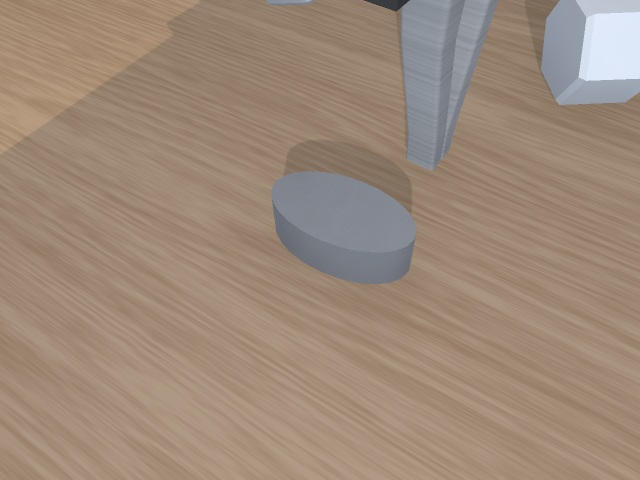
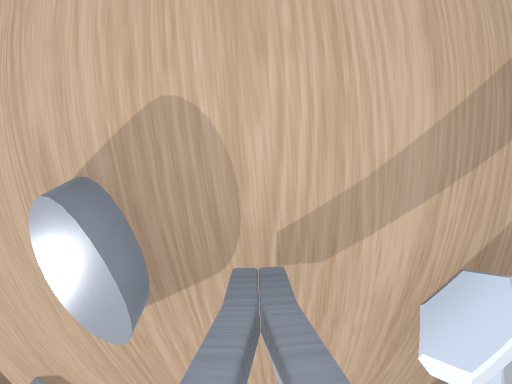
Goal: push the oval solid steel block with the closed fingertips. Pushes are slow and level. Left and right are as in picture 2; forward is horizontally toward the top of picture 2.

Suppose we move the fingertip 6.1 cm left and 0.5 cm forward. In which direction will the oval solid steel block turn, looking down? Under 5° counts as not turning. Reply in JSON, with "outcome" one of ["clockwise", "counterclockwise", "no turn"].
{"outcome": "no turn"}

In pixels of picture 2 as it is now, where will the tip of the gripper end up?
(113, 267)

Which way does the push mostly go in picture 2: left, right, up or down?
left

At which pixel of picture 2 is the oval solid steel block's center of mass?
(91, 266)
